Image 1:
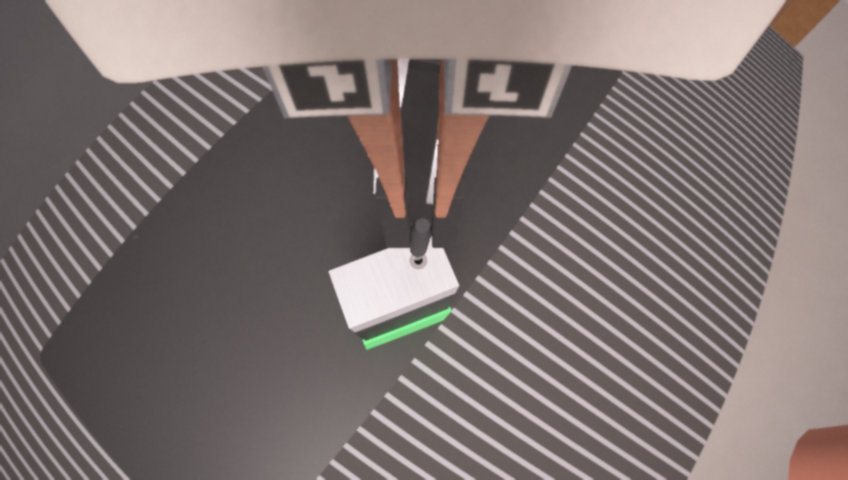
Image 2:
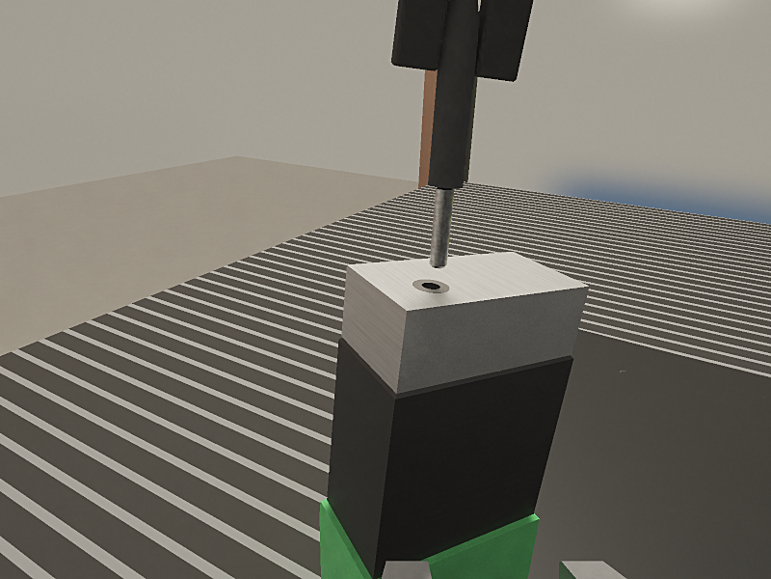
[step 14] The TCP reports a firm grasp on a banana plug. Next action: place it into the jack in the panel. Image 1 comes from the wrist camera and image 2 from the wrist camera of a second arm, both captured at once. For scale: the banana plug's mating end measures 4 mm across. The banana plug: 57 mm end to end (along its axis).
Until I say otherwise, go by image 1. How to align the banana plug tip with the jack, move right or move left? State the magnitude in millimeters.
Right, 0.8 mm
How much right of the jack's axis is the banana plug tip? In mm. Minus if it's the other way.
-0.8
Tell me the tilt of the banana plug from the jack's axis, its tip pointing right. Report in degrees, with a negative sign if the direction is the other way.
-1.6
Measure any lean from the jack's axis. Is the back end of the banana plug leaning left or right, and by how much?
Right, 1.6°
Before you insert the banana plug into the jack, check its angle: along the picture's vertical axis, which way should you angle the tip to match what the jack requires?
Down
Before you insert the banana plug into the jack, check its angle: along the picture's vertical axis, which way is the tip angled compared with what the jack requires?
Up
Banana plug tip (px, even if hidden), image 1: [416, 256]
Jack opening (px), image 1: [418, 260]
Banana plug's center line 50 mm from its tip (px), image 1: [421, 230]
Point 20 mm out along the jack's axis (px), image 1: [418, 248]
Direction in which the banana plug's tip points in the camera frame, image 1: [-0.05, 0.22, 0.98]
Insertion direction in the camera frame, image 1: [-0.02, 0.29, 0.96]
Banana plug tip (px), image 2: [437, 266]
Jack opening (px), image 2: [431, 286]
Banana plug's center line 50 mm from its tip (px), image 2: [460, 23]
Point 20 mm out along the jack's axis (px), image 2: [442, 200]
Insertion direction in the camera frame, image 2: [-0.10, 0.93, 0.36]
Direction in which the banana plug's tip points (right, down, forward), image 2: [-0.06, 0.96, 0.29]
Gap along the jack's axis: 5.0 mm
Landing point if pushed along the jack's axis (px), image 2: [434, 287]
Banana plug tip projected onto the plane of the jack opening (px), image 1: [416, 258]
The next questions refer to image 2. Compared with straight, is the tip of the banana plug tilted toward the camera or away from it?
The tip is tilted 4.0° toward the camera.
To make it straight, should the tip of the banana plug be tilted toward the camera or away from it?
The tip should be tilted 4.0° away from the camera.
